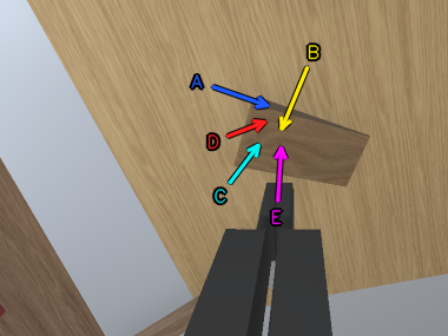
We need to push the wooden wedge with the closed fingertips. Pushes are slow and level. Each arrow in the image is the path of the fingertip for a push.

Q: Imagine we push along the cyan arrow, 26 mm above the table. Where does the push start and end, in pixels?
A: From (230, 182) to (258, 145)

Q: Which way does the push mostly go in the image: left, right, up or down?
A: up

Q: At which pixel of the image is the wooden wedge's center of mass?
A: (288, 142)

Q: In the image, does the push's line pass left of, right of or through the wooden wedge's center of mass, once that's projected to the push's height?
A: Left of it

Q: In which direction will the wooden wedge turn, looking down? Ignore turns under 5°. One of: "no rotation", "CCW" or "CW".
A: CW
